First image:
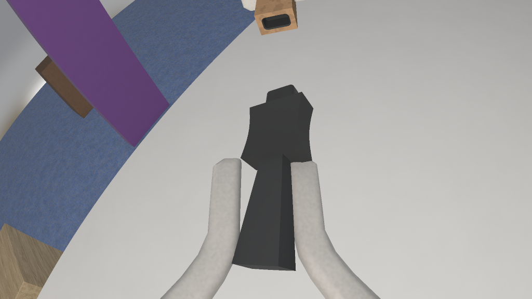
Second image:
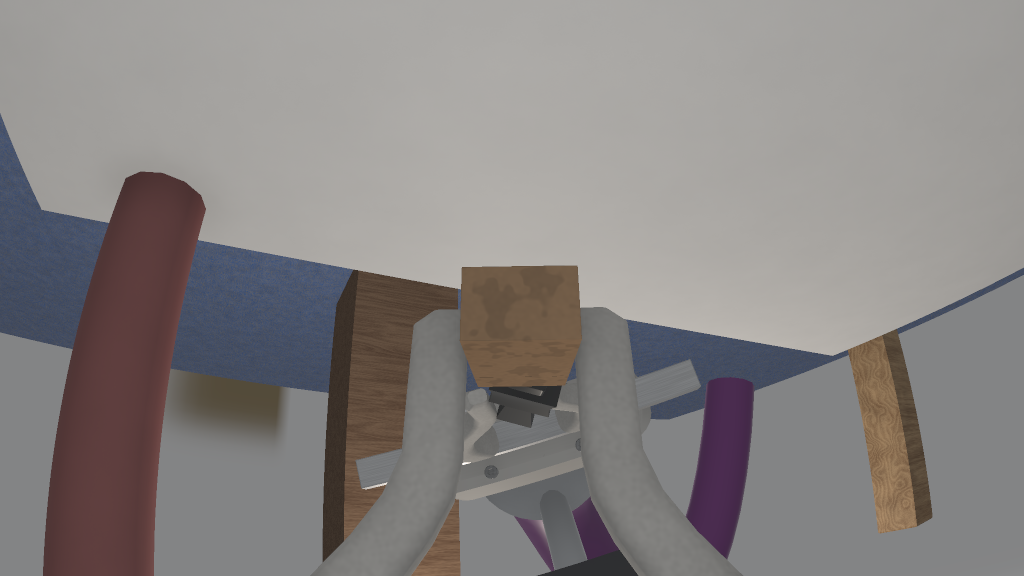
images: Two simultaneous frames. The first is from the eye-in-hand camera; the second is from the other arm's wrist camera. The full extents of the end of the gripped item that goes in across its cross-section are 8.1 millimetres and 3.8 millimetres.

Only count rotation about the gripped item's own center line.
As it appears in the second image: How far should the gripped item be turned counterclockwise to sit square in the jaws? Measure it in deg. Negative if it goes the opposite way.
31.2
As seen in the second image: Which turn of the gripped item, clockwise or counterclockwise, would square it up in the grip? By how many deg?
counterclockwise, 31.2°
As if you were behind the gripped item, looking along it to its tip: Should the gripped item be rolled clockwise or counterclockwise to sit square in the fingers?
clockwise
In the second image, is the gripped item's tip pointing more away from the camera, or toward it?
toward
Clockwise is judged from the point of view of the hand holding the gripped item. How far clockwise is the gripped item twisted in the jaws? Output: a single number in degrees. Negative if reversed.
-31.2
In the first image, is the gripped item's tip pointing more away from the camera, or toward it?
away
